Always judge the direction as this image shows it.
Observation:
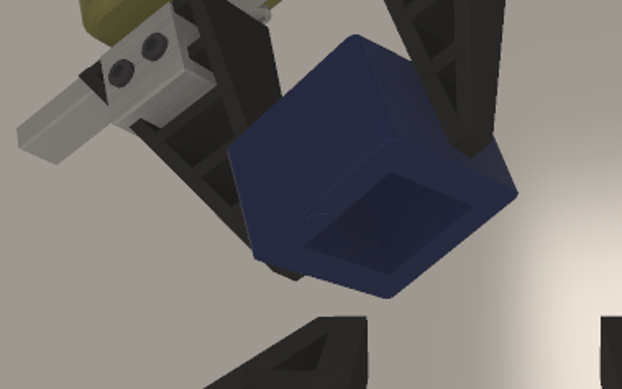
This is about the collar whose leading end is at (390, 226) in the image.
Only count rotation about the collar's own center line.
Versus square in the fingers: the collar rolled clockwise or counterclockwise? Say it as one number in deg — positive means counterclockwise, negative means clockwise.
7
